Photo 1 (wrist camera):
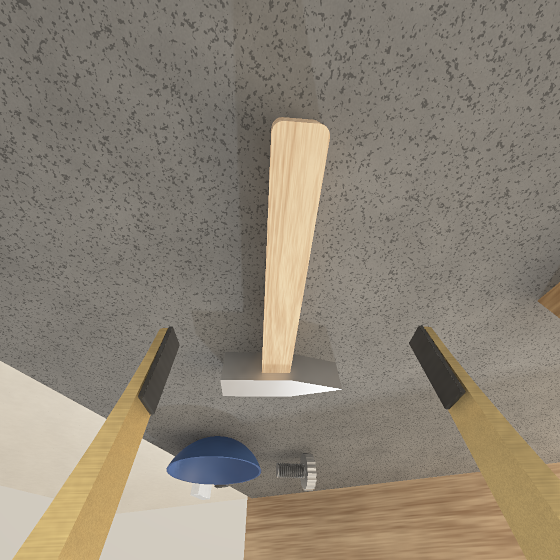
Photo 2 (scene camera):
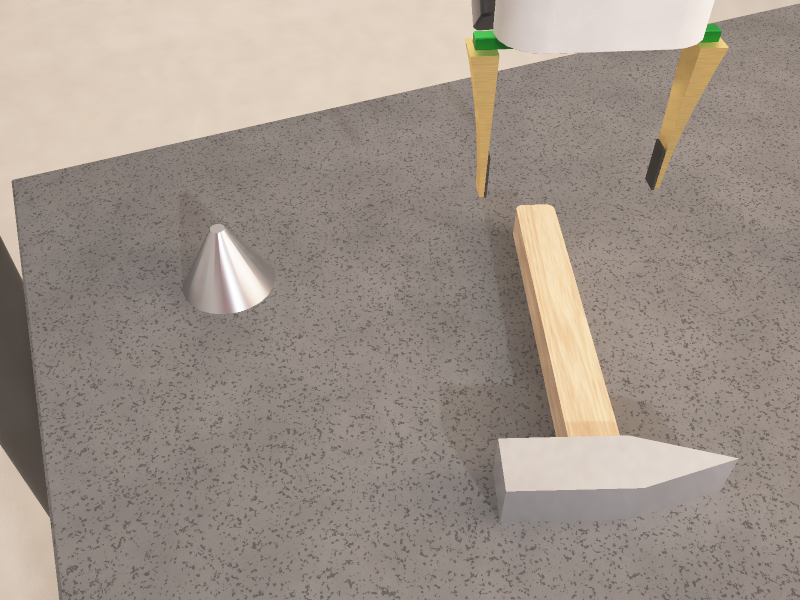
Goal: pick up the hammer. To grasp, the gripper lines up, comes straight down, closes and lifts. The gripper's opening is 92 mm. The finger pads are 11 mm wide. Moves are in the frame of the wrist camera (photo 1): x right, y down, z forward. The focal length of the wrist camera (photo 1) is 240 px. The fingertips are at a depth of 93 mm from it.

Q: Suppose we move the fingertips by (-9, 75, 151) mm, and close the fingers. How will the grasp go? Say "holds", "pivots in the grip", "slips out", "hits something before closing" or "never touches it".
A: hits something before closing

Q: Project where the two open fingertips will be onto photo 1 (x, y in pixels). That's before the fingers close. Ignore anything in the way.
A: (231, 375) and (322, 374)

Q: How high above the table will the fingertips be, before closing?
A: 9 mm
